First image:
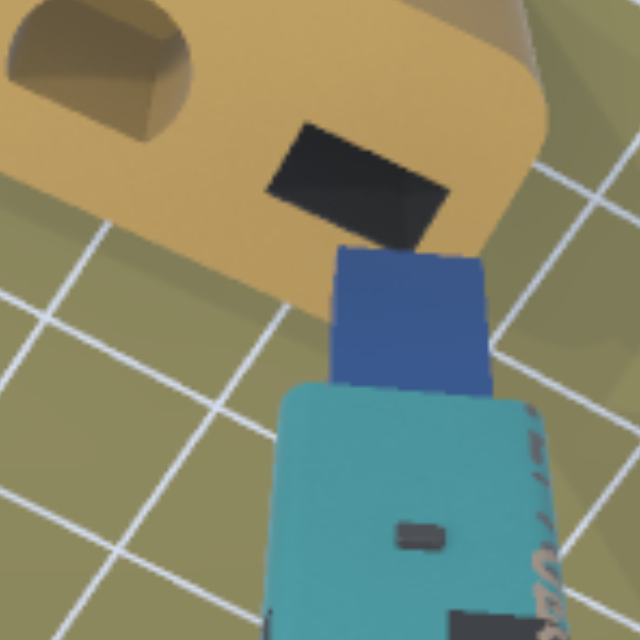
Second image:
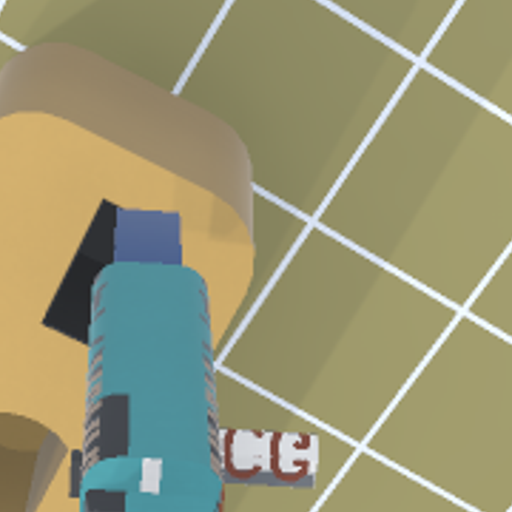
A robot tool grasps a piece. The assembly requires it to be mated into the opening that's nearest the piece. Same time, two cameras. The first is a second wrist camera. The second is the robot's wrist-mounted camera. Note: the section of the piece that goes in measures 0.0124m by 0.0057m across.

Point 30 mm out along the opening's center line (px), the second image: (83, 415)
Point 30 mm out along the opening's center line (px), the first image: (364, 383)
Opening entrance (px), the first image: (357, 191)
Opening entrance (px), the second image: (107, 279)
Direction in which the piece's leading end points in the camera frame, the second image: [0.00, -0.56, 0.83]
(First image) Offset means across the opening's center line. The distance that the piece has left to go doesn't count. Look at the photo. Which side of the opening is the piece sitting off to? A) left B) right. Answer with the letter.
B
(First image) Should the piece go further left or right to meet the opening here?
left
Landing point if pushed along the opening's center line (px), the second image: (147, 240)
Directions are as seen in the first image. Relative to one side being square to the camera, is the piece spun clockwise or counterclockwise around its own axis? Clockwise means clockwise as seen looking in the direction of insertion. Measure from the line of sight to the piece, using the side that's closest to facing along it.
Clockwise
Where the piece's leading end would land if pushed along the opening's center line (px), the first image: (402, 231)
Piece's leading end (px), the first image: (406, 279)
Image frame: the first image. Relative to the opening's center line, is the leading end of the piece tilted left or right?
Right
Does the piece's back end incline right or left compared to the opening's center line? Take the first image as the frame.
Left
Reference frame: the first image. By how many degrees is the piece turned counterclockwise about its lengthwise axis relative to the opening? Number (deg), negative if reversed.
22
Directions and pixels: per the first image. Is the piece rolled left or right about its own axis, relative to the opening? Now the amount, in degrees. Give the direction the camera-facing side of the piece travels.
Left, 22 degrees
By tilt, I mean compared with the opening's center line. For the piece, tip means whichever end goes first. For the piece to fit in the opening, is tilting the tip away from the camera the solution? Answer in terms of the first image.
Yes
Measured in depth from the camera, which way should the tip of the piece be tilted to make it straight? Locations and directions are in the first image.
Away from the camera
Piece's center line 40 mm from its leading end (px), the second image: (144, 488)
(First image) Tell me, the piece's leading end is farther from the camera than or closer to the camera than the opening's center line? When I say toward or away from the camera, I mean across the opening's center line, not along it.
Farther
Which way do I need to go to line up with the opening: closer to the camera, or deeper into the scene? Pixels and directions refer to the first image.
Closer to the camera.
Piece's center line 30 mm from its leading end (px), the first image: (410, 513)
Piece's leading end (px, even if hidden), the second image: (143, 271)
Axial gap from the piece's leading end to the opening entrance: 8 mm
